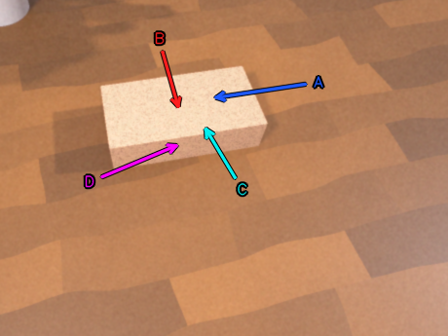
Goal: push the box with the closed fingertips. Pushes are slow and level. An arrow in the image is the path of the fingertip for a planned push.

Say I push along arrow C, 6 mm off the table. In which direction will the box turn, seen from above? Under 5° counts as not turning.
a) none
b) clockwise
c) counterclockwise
c
